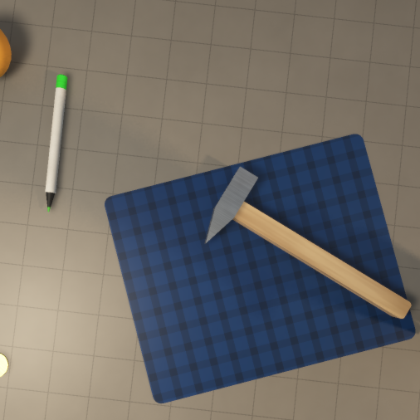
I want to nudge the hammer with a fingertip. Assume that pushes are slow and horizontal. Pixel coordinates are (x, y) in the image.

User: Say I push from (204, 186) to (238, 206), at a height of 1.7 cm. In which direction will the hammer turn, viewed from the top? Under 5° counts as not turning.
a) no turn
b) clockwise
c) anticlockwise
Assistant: a
